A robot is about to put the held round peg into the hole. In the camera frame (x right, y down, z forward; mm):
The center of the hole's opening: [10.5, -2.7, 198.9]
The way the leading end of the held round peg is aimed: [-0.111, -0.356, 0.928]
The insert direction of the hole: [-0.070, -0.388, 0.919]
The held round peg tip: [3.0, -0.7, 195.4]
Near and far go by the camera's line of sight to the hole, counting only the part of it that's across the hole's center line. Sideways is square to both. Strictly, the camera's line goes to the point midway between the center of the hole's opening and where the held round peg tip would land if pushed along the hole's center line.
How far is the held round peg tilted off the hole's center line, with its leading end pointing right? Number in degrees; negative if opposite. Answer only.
-3
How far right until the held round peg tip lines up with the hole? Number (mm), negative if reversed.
8
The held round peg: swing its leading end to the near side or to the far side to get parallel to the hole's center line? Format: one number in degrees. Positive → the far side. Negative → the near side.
-1
